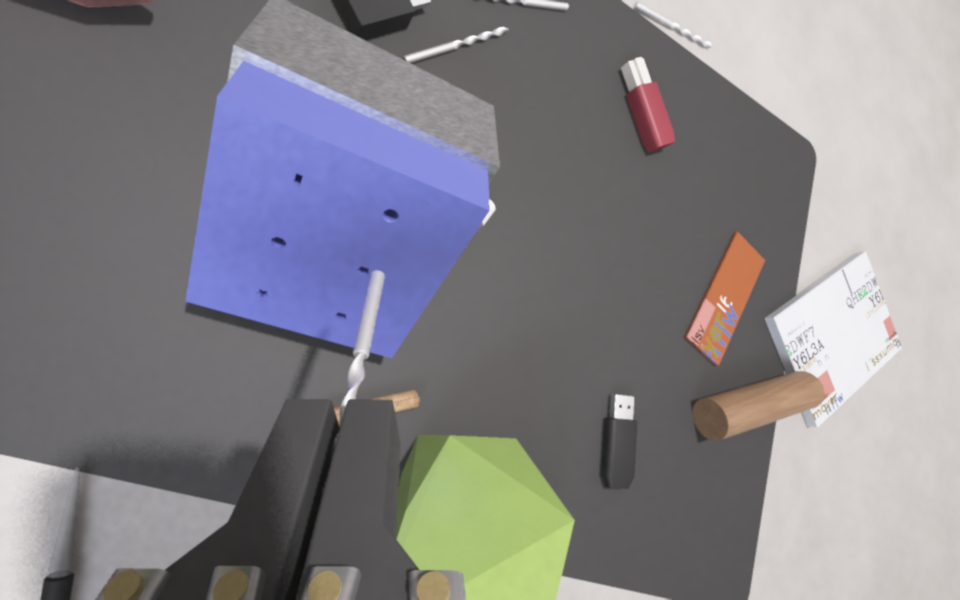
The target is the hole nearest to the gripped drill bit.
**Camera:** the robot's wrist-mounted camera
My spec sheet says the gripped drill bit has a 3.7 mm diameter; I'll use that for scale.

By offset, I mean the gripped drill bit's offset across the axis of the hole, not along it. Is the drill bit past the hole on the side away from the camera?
Yes
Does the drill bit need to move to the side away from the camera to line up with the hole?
No
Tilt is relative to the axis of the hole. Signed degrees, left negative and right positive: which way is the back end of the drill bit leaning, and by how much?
-2°
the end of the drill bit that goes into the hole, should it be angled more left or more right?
left
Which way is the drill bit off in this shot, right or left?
It's off to the left.
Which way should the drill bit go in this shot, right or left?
It should go right.
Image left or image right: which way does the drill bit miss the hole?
Image left
